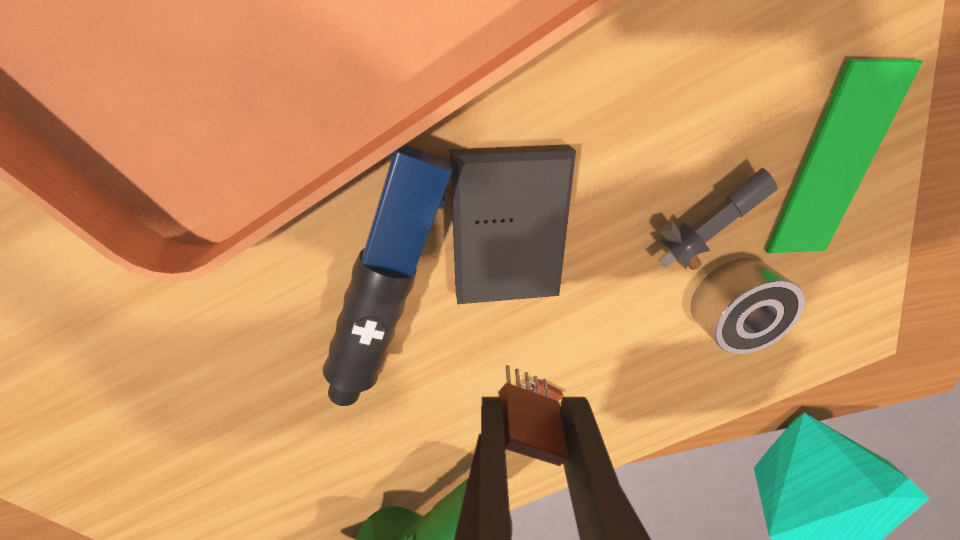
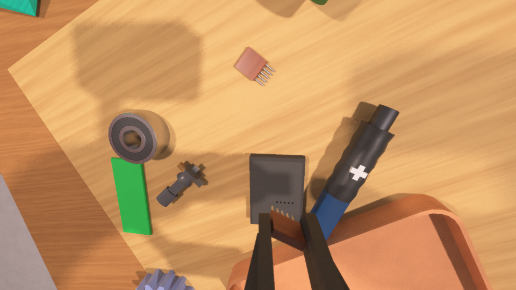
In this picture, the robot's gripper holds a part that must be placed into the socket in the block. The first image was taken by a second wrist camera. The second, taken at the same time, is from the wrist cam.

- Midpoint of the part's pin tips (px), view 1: (526, 373)
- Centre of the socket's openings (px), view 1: (494, 221)
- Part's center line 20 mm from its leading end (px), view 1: (535, 452)
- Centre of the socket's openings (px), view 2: (284, 202)
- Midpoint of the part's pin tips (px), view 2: (282, 211)
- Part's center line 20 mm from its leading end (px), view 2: (288, 240)
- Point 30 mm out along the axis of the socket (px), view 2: (283, 232)
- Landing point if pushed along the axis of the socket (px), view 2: (284, 174)
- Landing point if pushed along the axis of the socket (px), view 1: (495, 278)

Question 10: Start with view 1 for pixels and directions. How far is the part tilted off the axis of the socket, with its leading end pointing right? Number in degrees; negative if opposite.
9

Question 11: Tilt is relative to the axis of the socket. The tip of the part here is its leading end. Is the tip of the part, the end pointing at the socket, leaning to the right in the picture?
Yes

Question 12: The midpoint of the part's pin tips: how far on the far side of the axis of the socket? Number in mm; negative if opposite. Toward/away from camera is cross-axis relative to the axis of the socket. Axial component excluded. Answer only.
19.4

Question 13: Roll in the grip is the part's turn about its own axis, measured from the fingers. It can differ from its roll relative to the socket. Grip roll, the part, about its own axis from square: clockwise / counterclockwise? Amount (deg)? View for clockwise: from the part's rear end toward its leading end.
Clockwise, 28°

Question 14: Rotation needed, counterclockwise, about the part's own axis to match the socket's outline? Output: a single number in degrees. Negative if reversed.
28

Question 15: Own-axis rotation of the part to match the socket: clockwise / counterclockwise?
Counterclockwise

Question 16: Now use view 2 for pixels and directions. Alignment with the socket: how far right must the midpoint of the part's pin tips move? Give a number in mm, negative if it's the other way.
1.0

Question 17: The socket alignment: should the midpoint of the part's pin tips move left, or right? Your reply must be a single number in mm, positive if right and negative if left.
1.0
